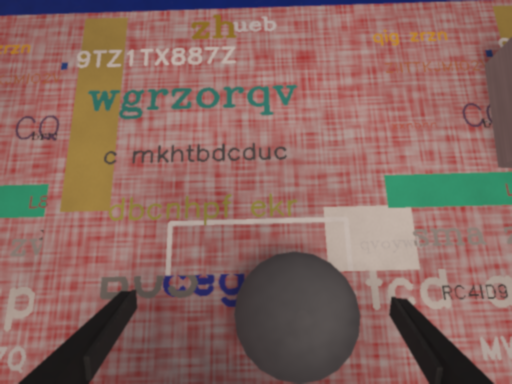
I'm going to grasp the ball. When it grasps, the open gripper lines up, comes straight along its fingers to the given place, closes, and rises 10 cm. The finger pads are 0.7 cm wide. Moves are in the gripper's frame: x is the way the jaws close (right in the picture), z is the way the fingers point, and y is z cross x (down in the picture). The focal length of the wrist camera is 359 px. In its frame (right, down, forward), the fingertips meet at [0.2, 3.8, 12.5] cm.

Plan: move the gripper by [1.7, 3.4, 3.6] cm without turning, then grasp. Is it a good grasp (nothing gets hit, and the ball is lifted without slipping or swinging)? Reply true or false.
true
